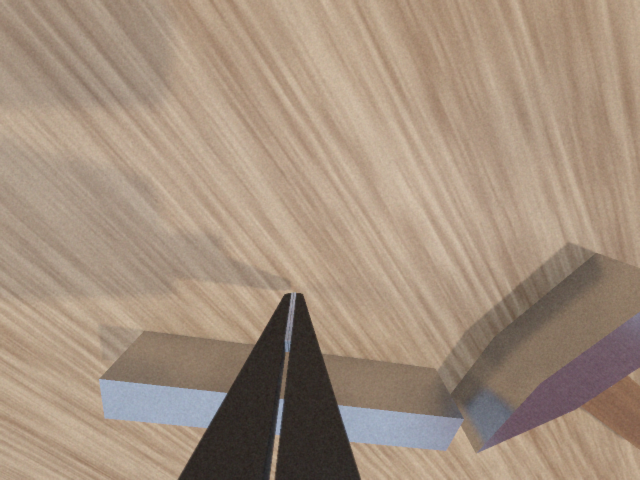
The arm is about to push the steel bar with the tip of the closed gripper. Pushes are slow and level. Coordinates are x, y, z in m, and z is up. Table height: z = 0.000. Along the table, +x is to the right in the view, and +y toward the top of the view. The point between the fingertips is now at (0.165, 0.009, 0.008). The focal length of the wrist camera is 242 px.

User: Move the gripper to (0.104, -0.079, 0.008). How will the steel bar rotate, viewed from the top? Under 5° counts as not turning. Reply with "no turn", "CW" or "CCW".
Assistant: CCW

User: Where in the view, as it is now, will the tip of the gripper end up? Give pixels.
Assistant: (202, 420)
